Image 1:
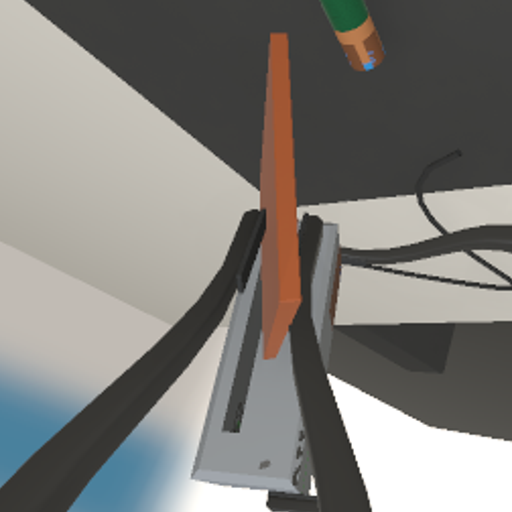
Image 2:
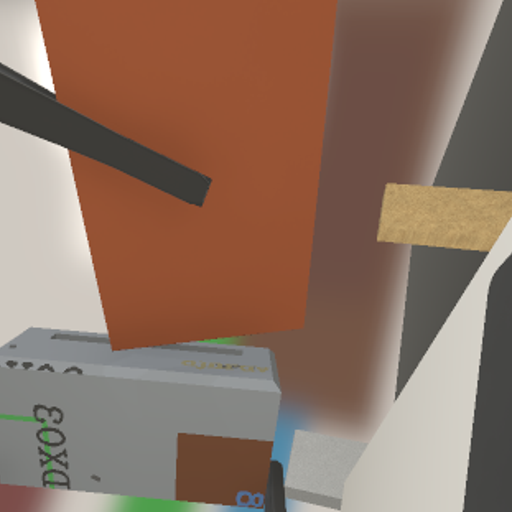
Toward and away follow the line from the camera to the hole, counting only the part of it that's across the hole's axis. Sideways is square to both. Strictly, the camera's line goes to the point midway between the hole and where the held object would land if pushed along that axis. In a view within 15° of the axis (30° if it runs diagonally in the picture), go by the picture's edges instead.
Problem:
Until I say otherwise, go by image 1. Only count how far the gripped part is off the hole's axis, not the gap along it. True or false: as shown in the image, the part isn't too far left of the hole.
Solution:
True
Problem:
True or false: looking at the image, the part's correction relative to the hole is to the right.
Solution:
False
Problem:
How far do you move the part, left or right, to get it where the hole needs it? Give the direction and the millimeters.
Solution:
10 mm left
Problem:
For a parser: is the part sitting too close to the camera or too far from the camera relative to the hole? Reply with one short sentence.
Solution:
It is too far from the camera.
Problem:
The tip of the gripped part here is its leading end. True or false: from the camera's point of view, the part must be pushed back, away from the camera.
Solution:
False
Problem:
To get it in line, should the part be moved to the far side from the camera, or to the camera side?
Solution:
To the camera side, 13 mm.
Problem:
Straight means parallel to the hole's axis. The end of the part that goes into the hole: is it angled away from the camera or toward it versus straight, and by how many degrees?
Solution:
Away from the camera, 12°
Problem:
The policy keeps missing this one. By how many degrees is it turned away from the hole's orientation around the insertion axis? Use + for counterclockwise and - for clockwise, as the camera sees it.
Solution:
13°
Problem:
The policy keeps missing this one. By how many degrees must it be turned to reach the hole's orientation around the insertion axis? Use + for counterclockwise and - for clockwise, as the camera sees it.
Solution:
-13°
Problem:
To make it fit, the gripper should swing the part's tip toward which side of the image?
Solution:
Right
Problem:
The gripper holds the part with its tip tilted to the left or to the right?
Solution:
The tip is tilted to the left.
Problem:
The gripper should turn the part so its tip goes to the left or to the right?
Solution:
So the tip goes to the right.
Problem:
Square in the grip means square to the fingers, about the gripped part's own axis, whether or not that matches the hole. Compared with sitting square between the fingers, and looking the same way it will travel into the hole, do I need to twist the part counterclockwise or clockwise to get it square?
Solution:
clockwise
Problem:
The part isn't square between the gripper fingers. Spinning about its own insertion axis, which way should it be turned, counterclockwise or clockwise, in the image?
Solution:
clockwise
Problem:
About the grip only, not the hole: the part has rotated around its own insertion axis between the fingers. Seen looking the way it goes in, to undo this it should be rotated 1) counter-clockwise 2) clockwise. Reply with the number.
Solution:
2
